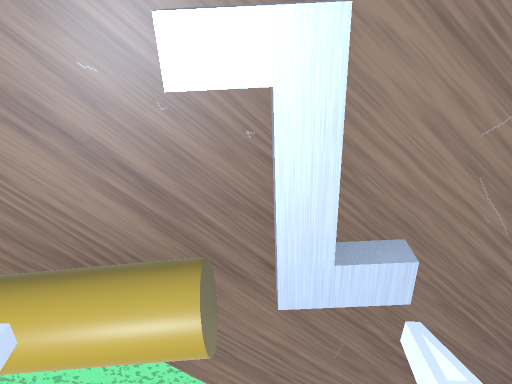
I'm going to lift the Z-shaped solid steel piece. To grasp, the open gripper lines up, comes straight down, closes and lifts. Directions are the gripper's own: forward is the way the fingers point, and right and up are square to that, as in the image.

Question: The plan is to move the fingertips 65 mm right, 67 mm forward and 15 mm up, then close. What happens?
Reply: It's held firmly, and lifts cleanly.

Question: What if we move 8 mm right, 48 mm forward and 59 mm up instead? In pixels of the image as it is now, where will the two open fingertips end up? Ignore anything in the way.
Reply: (72, 60) and (407, 62)

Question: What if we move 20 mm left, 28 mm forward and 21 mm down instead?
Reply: (17, 312) and (304, 311)

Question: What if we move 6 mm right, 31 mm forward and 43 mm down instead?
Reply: (108, 347) and (368, 346)

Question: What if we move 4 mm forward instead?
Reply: (22, 320) and (397, 319)
